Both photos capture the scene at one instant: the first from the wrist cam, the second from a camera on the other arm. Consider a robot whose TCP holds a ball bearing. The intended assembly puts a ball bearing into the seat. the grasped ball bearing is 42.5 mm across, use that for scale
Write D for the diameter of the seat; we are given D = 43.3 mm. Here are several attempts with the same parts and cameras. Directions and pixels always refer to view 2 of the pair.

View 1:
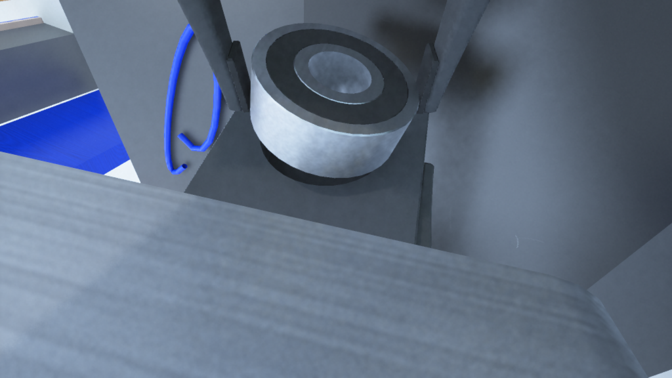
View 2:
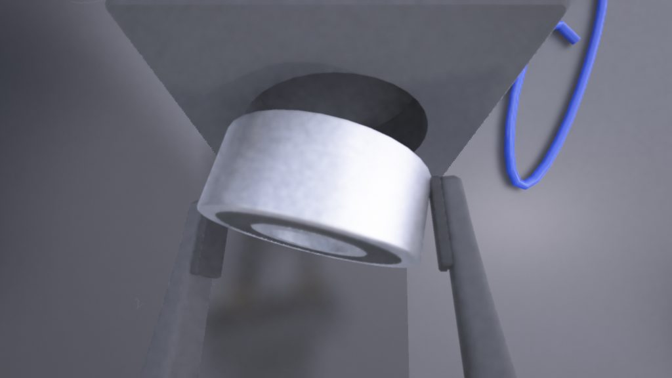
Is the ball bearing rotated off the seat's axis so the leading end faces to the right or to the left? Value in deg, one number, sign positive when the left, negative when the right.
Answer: -13
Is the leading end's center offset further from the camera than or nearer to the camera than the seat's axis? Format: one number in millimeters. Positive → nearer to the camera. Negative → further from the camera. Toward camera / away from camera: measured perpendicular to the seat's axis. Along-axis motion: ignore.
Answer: +5.1

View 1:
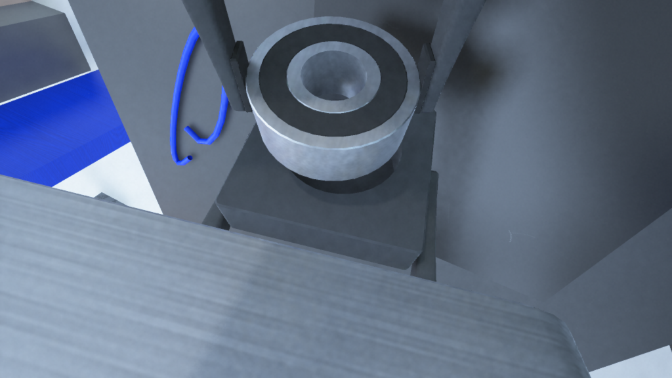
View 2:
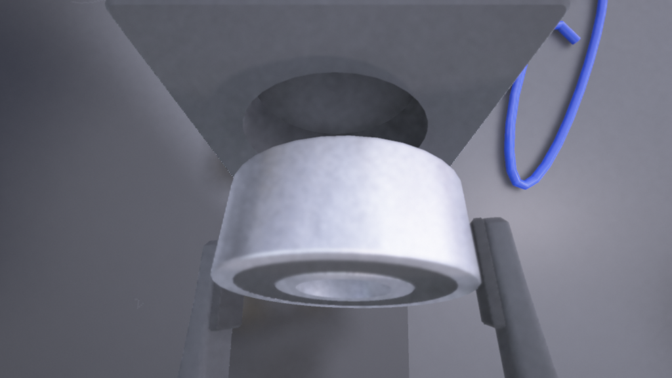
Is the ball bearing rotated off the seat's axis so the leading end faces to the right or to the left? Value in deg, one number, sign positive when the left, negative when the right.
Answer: -2
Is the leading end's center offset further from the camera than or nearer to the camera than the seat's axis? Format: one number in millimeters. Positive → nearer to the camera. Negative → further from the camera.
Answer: +7.4

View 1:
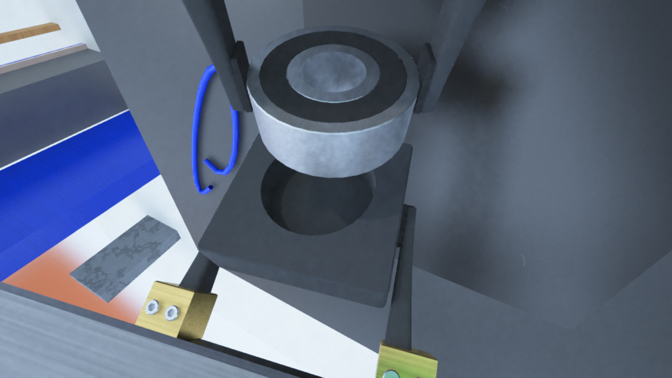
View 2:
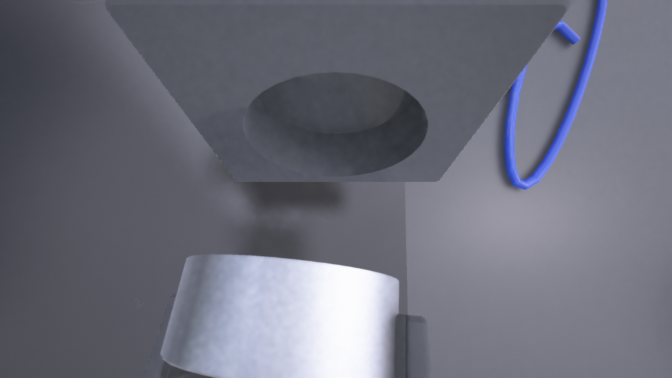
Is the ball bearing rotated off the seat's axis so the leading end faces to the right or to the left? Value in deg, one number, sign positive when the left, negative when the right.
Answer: -5
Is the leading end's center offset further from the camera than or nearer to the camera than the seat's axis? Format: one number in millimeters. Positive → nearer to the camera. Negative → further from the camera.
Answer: -3.5

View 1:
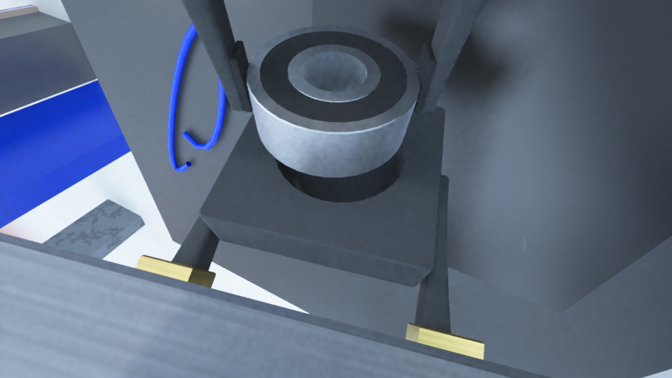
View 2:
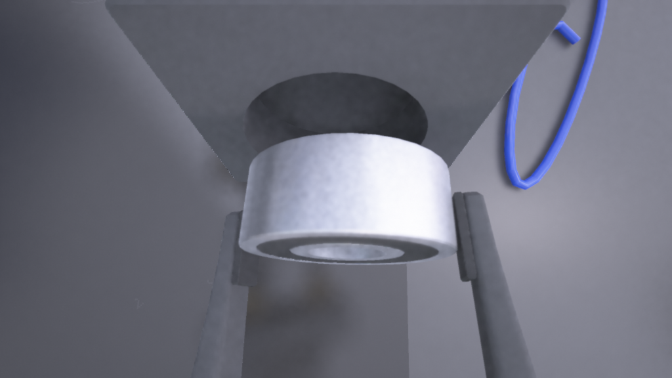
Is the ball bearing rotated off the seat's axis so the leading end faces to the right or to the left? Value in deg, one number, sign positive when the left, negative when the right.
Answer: -2
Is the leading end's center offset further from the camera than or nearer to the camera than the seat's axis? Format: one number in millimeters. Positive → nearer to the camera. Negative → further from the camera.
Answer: +1.2

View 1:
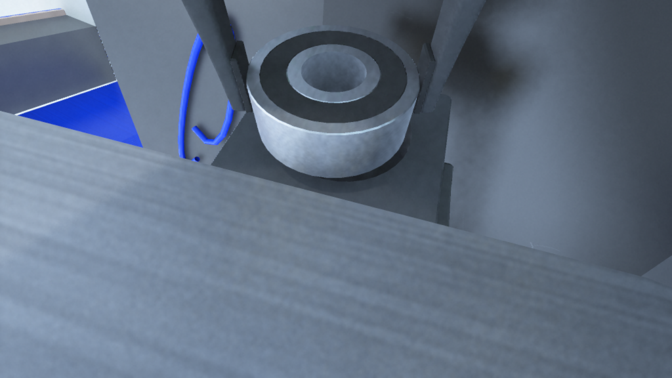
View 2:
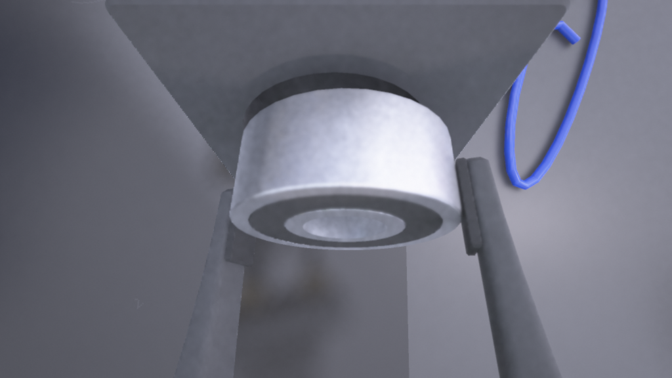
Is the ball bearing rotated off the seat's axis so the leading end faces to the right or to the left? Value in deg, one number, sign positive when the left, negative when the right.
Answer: -1
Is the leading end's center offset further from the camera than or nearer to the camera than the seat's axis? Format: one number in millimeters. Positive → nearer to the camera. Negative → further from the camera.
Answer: +5.9

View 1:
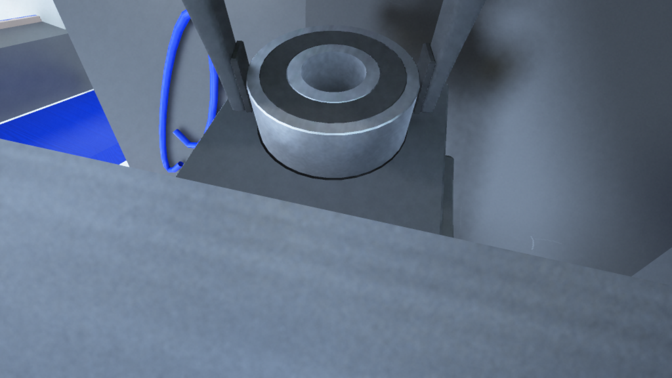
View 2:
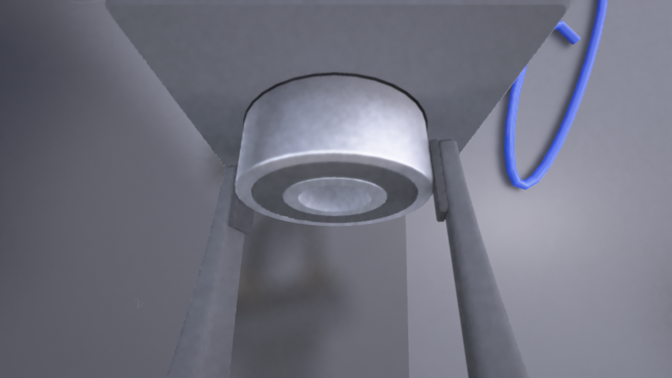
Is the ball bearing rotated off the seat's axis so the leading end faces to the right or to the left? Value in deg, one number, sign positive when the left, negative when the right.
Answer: 0
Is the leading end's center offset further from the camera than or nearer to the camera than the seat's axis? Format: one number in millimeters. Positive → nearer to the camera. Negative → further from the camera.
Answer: -0.2
